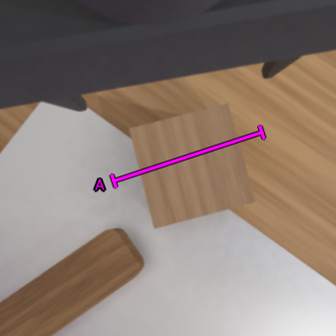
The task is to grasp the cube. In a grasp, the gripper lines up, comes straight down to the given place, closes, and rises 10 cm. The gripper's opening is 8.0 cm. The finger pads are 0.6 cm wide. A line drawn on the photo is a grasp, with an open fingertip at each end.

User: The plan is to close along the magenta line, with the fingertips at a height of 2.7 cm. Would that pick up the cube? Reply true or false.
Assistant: true
